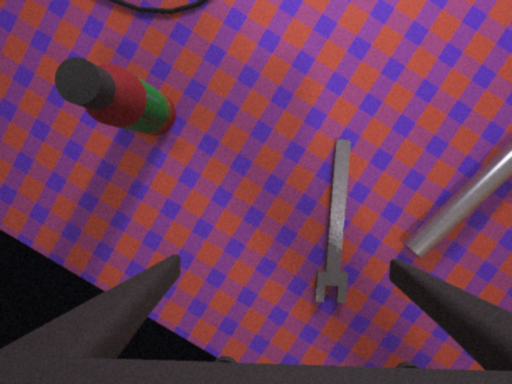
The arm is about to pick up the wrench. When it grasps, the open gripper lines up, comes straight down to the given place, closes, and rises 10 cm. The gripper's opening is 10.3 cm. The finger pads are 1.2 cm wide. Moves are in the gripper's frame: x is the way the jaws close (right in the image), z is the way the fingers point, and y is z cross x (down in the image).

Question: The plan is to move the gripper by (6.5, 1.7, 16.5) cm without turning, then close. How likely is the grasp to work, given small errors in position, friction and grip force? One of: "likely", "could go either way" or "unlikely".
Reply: likely

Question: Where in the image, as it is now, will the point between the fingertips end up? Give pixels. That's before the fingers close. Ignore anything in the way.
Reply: (336, 227)
